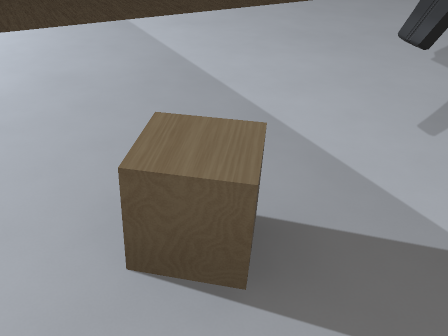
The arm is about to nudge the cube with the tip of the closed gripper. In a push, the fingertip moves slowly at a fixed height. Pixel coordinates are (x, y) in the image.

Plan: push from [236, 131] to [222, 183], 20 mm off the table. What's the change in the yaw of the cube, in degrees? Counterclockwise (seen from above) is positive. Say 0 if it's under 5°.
-12
